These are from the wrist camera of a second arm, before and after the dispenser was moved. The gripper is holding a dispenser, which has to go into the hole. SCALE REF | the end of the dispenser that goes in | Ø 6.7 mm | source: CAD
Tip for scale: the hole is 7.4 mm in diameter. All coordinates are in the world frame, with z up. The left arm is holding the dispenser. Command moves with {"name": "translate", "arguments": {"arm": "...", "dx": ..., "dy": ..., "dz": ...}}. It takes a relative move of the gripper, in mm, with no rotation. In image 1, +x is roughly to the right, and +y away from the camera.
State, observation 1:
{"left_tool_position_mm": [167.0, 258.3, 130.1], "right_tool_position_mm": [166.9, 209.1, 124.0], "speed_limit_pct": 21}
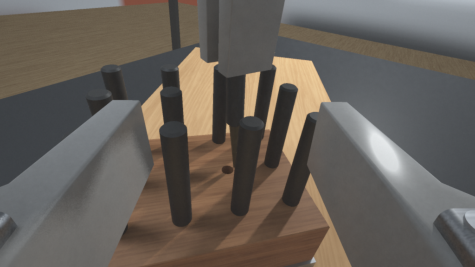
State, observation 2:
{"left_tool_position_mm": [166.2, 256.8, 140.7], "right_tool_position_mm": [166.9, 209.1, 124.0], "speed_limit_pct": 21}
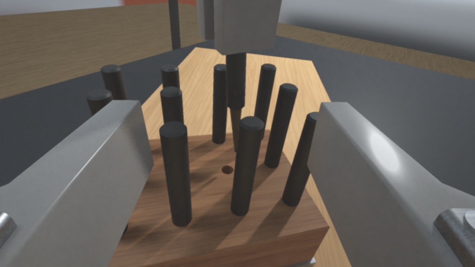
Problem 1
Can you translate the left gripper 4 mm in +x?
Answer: {"name": "translate", "arguments": {"arm": "left", "dx": 4.0, "dy": 0.0, "dz": 0.0}}
